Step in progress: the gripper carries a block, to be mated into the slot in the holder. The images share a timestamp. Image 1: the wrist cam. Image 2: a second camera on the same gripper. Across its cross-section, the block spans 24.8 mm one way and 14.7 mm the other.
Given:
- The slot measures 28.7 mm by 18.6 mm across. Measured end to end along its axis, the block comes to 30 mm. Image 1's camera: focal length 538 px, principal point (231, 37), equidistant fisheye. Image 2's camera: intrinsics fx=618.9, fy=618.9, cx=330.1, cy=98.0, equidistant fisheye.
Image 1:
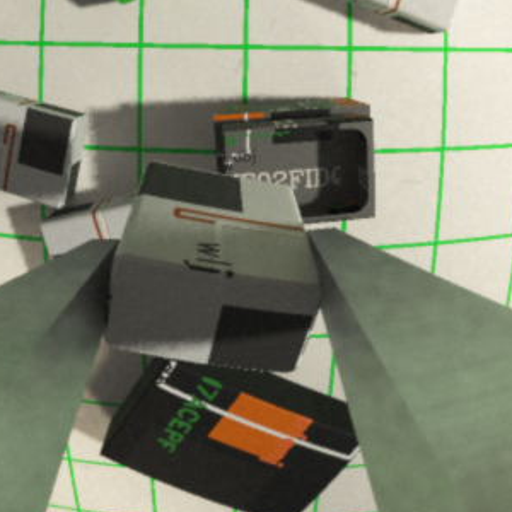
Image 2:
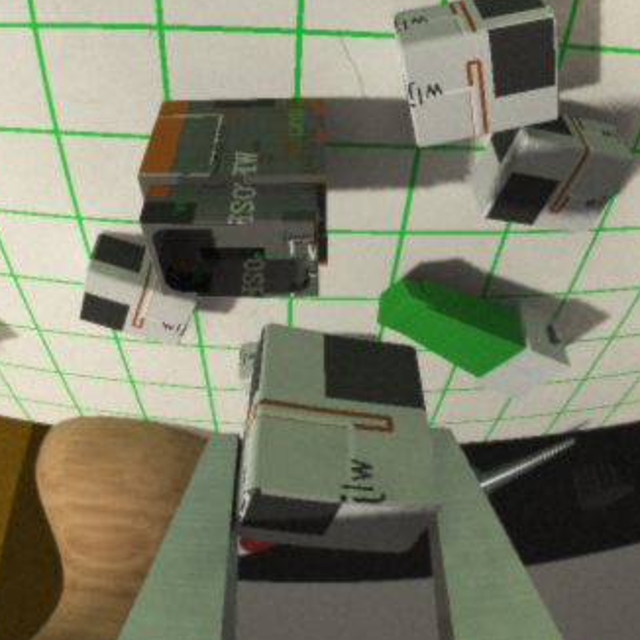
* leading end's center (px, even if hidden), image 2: (331, 362)
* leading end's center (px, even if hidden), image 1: (212, 211)
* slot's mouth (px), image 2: (232, 262)
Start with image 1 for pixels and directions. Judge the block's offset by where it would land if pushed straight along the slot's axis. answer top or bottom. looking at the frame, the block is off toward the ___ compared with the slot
bottom
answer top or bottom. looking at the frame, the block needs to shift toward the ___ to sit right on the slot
top
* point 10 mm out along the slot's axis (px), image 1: (308, 186)
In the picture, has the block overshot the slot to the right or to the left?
It has overshot to the left.
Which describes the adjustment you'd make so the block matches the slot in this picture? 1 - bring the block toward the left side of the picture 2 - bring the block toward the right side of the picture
2
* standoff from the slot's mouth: 22 mm
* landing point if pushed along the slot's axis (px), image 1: (215, 182)
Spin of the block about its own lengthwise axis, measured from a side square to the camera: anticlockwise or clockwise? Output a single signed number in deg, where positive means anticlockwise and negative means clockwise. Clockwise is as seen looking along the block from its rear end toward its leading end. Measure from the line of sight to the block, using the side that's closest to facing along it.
-10
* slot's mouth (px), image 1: (301, 176)
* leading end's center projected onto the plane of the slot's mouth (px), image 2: (328, 261)
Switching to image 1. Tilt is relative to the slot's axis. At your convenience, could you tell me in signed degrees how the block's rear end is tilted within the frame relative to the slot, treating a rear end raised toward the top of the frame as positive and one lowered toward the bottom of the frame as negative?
-10°
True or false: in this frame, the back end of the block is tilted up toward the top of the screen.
False
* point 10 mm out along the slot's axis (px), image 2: (227, 304)
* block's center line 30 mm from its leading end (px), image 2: (335, 525)
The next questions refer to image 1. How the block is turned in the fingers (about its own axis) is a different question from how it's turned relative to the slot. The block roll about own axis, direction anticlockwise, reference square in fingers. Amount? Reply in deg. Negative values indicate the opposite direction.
-15
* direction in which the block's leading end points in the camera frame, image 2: [-0.01, -0.40, 0.92]
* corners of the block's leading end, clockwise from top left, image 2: (267, 322), (414, 345), (388, 397), (252, 376)
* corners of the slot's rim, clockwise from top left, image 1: (230, 137), (366, 127), (368, 211), (236, 222)
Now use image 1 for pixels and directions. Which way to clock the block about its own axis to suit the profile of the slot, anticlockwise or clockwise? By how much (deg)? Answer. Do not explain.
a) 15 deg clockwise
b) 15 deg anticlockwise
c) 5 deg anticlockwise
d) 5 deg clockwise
b
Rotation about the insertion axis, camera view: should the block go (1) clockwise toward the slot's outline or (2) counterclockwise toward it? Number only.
2
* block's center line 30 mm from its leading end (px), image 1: (210, 321)
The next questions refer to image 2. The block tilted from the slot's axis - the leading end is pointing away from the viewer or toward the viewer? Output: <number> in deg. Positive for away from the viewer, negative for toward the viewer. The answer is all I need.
+10
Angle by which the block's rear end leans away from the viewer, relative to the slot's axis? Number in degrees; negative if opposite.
-10
